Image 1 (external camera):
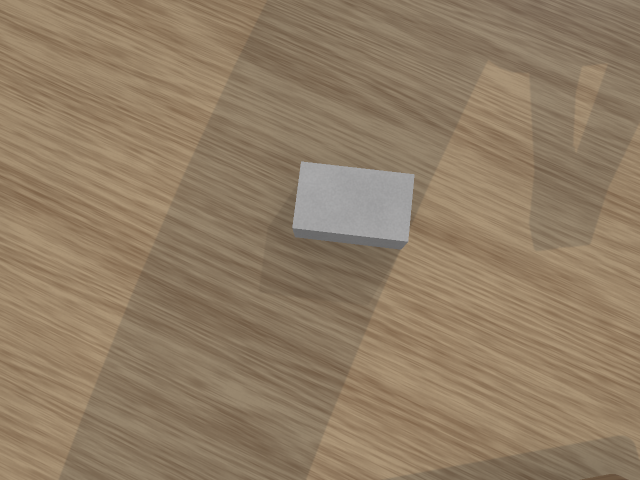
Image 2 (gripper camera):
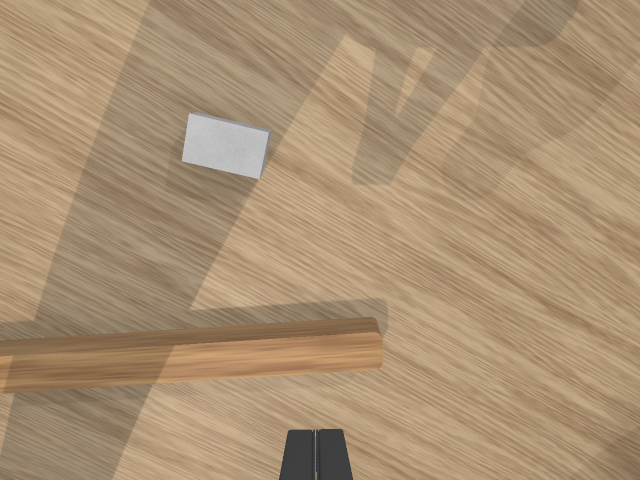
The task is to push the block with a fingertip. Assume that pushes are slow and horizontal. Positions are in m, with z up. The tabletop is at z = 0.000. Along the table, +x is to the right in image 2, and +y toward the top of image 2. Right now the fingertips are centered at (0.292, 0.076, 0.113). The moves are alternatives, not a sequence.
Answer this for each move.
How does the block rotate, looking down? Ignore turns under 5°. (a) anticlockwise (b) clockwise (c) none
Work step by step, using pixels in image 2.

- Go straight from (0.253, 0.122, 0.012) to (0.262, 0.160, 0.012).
Center of mass: (227, 145)
Path: (239, 234) to (254, 161)
Looking along the push, its line passes 0.015 m right of the center of mass.
Pushing on the right turns it counterclockwise.
Answer: a

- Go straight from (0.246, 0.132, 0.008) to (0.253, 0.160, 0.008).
Center of mass: (227, 145)
Path: (226, 213) to (236, 159)
Looking along the push, its line passes 0.006 m right of the center of mass.
Pushing on the right turns it counterclockwise.
Answer: a

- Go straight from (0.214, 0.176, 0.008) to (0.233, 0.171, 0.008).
Center of mass: (227, 145)
Path: (156, 127) to (196, 137)
The line of the push goes through the center of mass.
That leaves almost no lever to turn it.
Answer: c
